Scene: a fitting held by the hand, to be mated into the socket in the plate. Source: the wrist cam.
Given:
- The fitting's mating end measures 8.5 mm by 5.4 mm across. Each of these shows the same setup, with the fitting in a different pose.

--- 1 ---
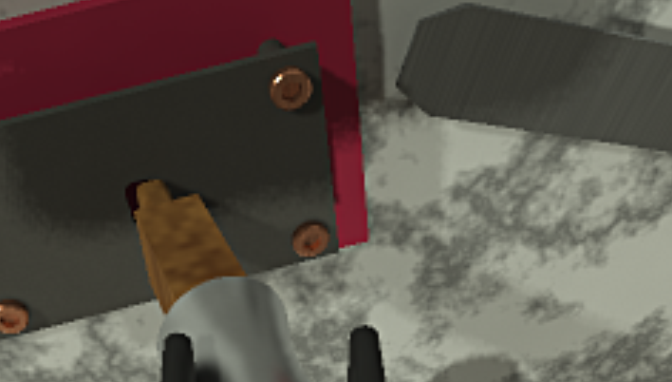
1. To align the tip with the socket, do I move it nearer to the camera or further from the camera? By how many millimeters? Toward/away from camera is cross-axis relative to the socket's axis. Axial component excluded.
0.4 mm further
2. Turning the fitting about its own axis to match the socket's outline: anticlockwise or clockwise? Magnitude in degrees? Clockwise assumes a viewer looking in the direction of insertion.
4 deg anticlockwise
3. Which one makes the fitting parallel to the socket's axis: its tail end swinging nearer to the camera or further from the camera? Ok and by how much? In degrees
2 deg further
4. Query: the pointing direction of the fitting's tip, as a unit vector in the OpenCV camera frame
[-0.31, -0.62, 0.72]

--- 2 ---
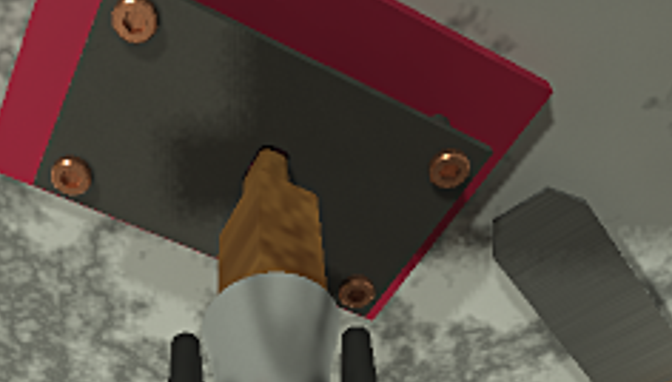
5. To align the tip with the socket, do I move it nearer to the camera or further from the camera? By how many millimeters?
0.2 mm further
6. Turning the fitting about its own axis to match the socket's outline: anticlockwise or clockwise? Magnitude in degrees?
0 deg
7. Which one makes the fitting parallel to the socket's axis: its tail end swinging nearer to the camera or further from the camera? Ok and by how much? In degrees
0 deg
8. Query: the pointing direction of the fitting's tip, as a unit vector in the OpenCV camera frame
[0.00, -0.71, 0.70]

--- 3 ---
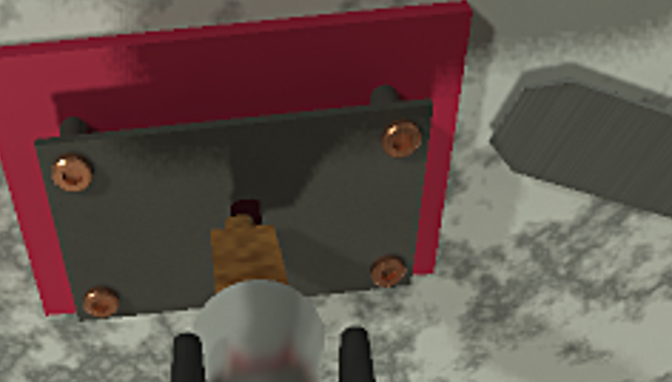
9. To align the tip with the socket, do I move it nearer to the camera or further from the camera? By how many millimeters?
1.7 mm further
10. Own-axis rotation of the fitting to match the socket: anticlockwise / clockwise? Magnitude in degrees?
0 deg
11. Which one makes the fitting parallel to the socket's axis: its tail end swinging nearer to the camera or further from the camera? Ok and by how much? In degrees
16 deg further
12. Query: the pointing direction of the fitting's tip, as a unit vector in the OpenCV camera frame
[-0.06, -0.52, 0.85]

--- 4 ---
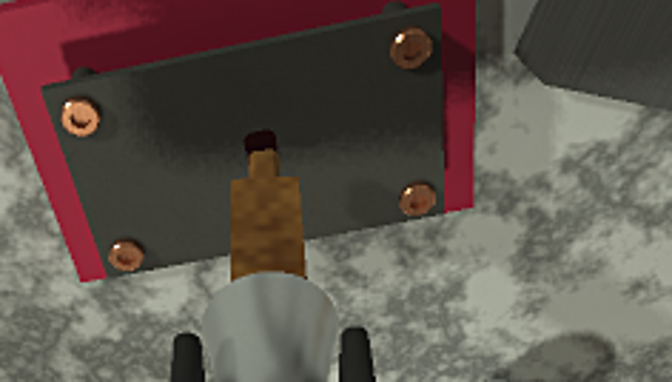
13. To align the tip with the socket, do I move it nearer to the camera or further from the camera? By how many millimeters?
3.2 mm further
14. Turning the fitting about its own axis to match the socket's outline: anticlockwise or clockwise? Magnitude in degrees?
7 deg anticlockwise
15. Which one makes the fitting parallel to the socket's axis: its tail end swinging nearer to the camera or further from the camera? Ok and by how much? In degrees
0 deg
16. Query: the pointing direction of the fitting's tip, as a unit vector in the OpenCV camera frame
[0.00, -0.71, 0.70]
